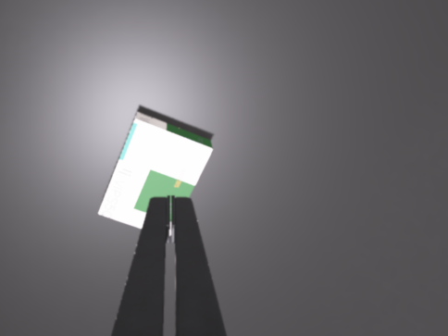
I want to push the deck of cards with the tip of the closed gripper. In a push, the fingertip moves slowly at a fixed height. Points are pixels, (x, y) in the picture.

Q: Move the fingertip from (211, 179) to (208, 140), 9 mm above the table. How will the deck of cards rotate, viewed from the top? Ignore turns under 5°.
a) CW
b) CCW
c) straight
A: b

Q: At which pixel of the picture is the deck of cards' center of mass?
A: (153, 177)

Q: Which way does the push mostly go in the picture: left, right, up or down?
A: up
